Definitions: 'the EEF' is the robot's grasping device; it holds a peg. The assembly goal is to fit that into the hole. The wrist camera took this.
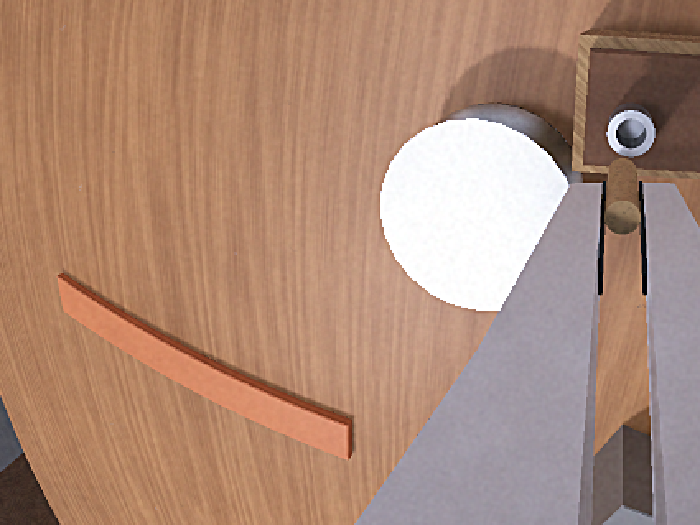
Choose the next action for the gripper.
Shift the peg 1.8 mm to the right and 8.0 mm toward the top of the picture. Then slide it straight in.
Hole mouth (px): (631, 133)
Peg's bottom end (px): (622, 171)
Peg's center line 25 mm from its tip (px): (622, 210)
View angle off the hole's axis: 12°
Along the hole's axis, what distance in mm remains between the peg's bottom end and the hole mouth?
Unclear when looking along the axis: probably 0 to 9 mm. A look from the side would help.
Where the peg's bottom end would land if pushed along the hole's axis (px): (622, 169)
